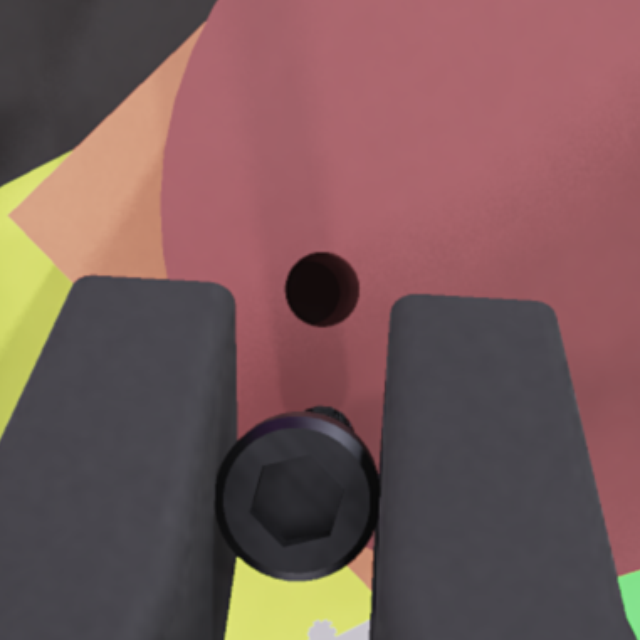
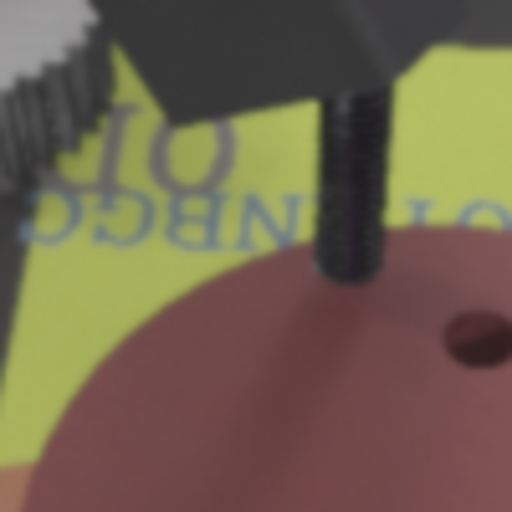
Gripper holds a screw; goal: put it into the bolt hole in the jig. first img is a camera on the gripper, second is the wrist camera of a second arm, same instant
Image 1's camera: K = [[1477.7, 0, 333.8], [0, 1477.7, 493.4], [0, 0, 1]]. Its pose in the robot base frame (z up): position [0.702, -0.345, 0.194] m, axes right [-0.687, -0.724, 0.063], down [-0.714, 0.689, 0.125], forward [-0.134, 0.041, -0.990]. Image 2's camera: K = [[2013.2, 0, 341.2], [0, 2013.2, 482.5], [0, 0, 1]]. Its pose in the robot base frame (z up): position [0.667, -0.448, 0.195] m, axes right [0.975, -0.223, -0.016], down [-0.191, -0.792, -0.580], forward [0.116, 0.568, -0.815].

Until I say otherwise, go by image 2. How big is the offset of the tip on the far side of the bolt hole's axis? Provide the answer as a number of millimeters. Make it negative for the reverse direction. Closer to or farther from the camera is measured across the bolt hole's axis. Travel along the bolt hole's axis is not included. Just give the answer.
6.1
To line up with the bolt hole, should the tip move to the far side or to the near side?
Near side
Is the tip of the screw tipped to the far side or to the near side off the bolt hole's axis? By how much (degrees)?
Near side, 4°
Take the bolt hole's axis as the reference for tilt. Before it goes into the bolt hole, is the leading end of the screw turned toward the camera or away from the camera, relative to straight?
toward
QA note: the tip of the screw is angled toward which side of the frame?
Left
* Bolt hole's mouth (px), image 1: [322, 289]
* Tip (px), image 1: [321, 441]
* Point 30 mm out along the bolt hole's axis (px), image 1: [348, 283]
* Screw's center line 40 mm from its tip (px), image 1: [296, 500]
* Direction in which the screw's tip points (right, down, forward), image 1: [0.02, -0.12, 0.99]
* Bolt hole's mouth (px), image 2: [481, 339]
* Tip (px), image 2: [348, 263]
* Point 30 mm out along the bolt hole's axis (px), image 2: [499, 55]
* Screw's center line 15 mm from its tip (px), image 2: [355, 119]
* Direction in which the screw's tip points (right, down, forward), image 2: [-0.04, 0.64, 0.77]
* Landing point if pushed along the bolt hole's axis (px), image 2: [348, 278]
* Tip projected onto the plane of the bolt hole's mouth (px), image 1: [319, 439]
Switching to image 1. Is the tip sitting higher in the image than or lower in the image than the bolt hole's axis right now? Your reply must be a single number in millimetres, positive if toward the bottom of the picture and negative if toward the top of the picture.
12.4
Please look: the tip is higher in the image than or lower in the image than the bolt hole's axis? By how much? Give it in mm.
Lower, 12.4 mm
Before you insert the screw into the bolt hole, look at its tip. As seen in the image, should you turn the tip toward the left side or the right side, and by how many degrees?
The left side, 5 degrees
